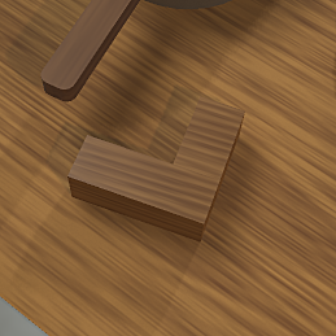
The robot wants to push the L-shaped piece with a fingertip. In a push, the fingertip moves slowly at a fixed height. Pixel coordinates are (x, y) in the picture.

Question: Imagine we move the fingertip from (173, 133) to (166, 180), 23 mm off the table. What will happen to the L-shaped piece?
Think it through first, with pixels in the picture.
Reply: In the picture, it goes mostly down.
The center of mass is at (168, 173). Projected to the push's height, it's at (168, 167).
The push's line passes through the center of mass.
Pushing down, through the center of mass, slides it with almost no turn.
Answer: It slides along with almost no turn.
